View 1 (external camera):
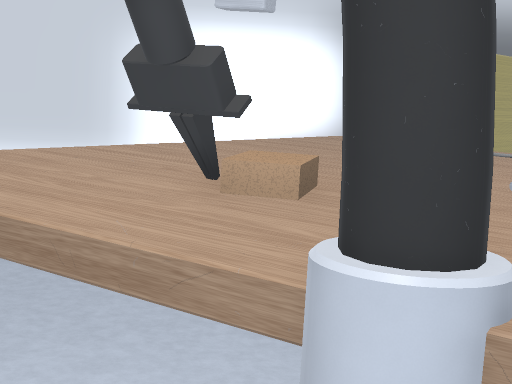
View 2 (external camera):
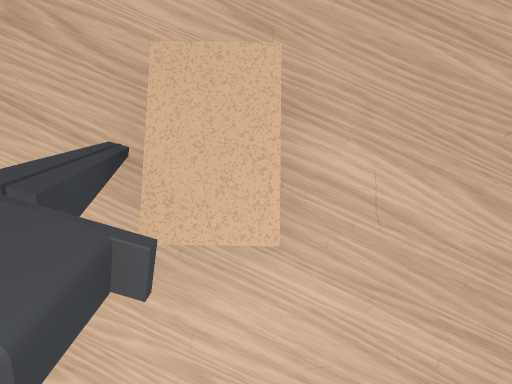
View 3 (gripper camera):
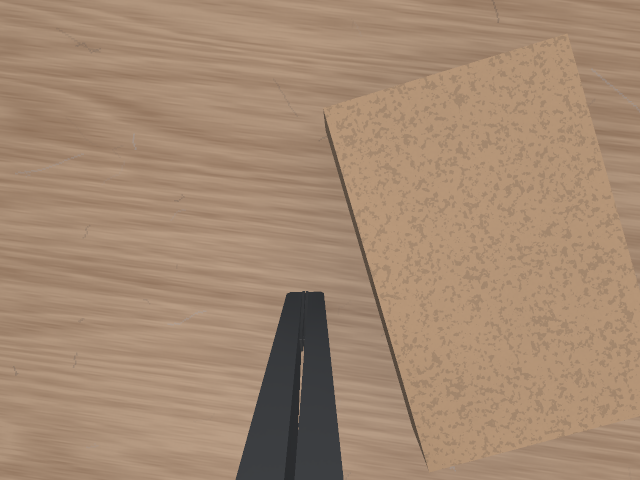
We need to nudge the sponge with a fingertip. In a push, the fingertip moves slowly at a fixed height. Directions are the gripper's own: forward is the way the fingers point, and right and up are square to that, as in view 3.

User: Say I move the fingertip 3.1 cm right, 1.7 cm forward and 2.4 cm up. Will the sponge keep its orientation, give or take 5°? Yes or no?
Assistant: No
